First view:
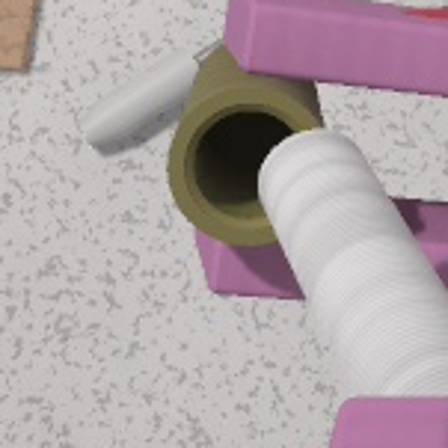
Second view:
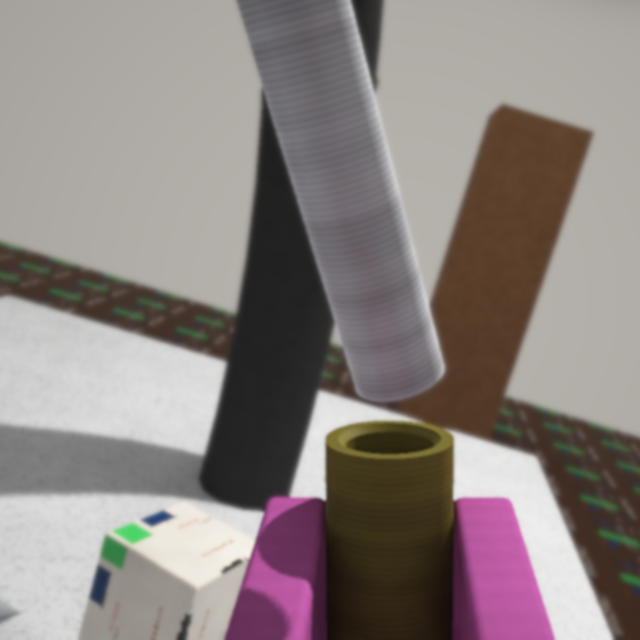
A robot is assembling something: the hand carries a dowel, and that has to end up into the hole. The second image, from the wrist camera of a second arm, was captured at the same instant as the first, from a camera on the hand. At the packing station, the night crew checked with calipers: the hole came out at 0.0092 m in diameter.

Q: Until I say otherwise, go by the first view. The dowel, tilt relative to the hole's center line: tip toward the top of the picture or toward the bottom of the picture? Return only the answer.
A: up

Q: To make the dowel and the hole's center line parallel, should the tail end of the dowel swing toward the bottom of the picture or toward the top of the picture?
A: up

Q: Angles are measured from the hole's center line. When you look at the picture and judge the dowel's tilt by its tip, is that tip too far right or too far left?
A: The tip is too far left.

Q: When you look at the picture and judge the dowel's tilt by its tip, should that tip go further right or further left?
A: The tip should go further right.

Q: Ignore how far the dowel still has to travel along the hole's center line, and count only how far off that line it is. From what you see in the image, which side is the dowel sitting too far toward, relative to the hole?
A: The right

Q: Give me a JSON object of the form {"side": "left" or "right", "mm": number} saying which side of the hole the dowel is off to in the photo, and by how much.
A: {"side": "right", "mm": 5}

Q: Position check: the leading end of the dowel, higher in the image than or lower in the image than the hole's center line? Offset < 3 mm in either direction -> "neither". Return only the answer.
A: neither

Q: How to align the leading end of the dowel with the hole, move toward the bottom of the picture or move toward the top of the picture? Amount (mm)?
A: 0 mm
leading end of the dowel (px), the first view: [312, 179]
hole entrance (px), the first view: [249, 166]
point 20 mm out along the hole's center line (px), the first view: [245, 218]
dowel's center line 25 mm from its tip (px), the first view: [405, 350]
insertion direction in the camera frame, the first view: [-0.19, -0.08, 0.98]
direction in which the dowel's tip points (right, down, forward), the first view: [-0.39, -0.36, 0.85]
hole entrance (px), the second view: [389, 437]
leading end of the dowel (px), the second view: [400, 377]
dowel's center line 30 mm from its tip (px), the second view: [310, 59]
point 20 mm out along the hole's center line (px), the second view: [389, 242]
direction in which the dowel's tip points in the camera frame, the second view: [0.25, 0.90, 0.37]
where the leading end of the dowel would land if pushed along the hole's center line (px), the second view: [400, 452]
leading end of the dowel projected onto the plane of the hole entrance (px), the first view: [310, 162]
